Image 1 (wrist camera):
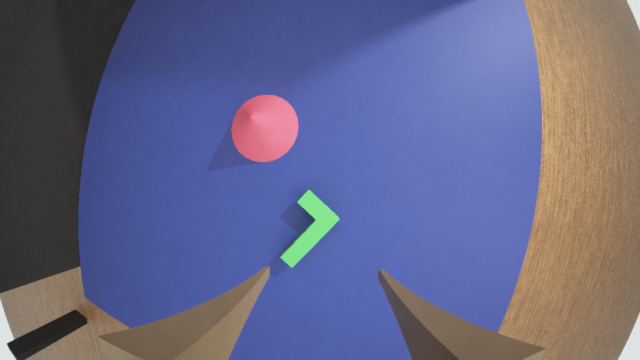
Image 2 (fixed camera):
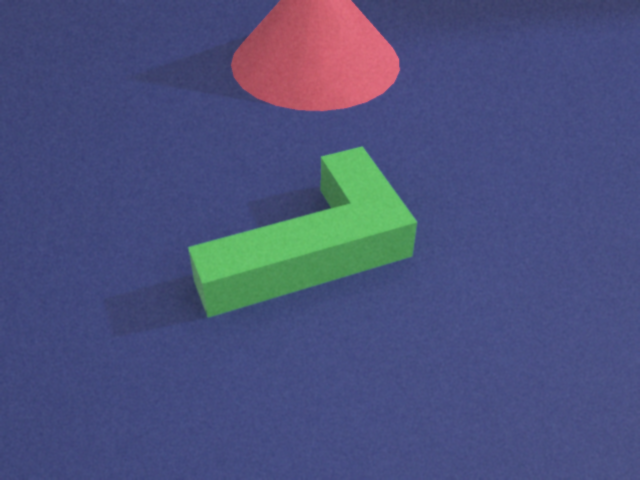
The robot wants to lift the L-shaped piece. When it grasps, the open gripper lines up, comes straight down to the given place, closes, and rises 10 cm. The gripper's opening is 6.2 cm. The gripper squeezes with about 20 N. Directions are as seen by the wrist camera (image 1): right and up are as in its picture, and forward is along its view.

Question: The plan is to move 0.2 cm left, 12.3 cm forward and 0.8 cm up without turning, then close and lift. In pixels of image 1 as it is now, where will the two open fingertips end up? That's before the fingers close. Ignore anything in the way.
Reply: (290, 222) and (349, 223)

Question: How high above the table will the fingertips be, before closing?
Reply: 0.5 cm

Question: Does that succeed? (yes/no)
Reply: yes

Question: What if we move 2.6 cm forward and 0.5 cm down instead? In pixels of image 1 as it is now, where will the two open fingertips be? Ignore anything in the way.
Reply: (277, 263) and (369, 266)

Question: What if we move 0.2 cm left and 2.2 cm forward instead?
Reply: (273, 258) and (368, 261)

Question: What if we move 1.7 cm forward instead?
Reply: (274, 261) and (372, 264)

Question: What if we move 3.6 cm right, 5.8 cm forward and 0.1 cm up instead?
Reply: (328, 244) and (404, 244)

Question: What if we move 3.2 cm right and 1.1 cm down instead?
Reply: (326, 290) and (427, 286)

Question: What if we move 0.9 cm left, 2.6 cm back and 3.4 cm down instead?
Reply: (248, 343) and (366, 349)

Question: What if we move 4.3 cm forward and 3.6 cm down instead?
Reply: (282, 293) and (363, 295)

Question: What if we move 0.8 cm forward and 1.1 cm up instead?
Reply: (271, 249) and (376, 251)
